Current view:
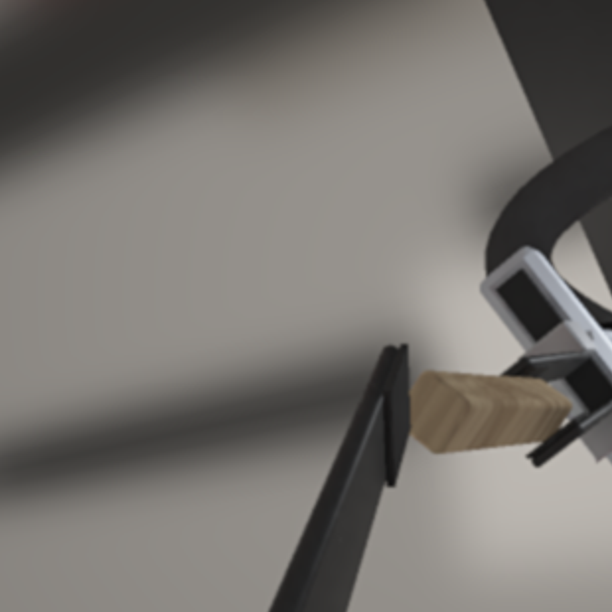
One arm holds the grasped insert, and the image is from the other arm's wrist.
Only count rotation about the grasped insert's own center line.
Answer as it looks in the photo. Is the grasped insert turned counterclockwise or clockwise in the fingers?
counterclockwise
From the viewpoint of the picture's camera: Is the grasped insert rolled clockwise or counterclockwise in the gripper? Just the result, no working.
counterclockwise
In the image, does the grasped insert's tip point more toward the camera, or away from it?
toward
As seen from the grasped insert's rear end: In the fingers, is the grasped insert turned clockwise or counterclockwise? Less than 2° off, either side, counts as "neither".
clockwise
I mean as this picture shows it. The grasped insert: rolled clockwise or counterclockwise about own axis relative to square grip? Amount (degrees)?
counterclockwise, 19°
